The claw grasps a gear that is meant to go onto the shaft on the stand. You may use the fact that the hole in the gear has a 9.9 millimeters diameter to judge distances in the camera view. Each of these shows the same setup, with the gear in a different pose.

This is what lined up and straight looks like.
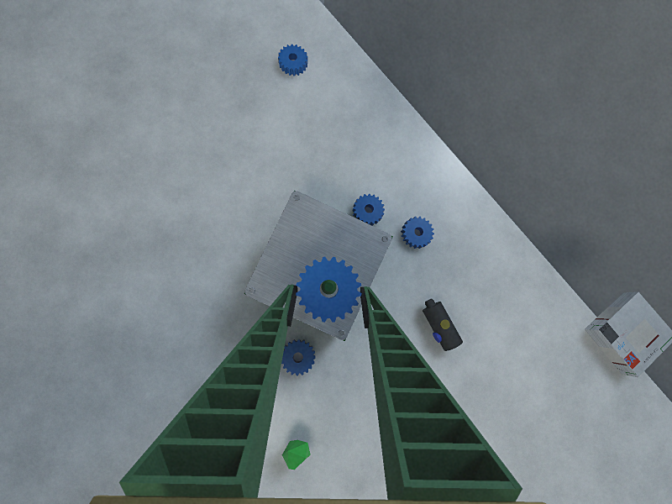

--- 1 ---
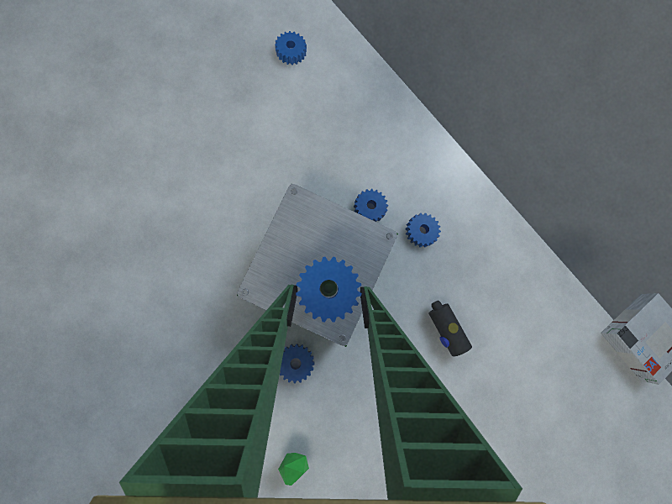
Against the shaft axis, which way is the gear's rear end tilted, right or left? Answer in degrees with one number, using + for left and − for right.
0
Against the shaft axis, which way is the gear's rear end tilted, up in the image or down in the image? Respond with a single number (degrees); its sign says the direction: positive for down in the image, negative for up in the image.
0
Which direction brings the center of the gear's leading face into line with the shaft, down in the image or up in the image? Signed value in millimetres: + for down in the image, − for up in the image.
0
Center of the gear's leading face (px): x=328, y=288
